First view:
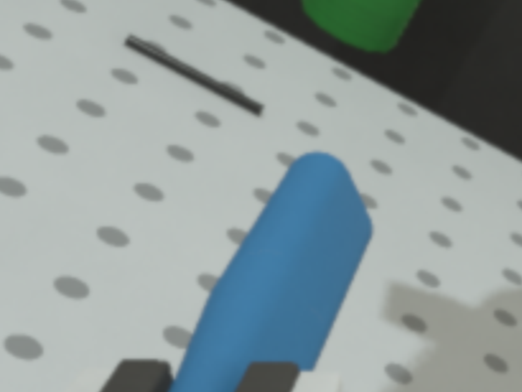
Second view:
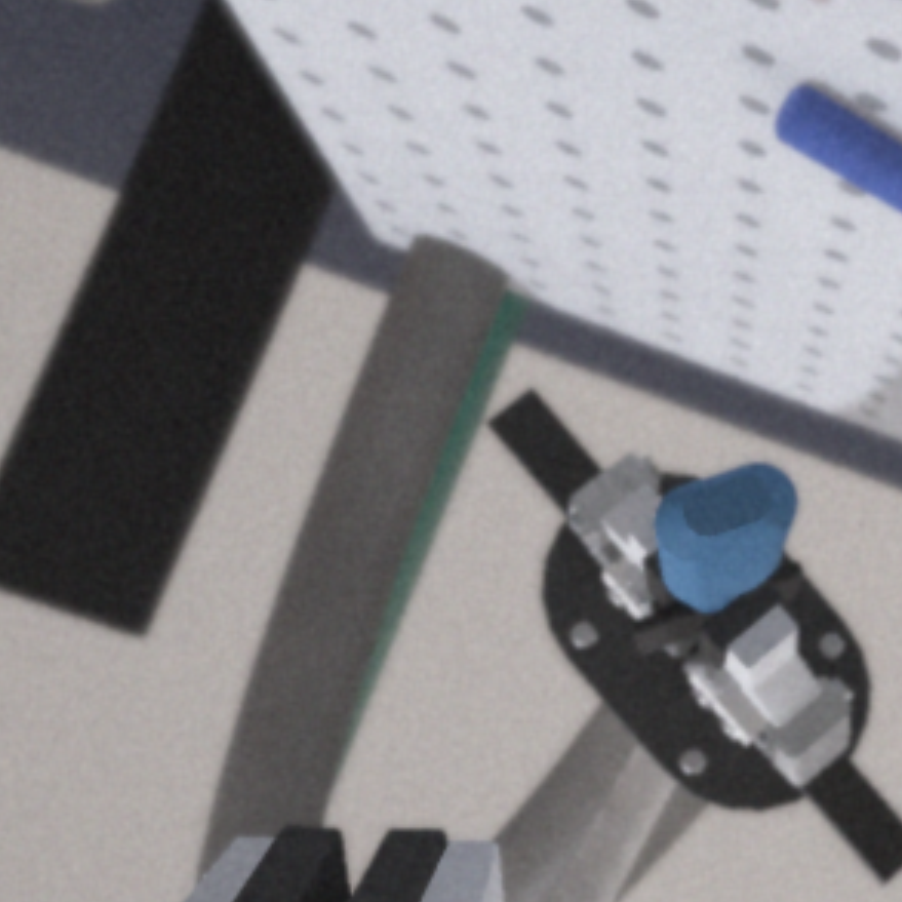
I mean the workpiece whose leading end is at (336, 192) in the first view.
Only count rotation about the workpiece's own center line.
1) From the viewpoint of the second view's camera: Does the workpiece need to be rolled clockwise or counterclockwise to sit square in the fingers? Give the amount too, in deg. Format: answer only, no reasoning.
20 degrees counterclockwise
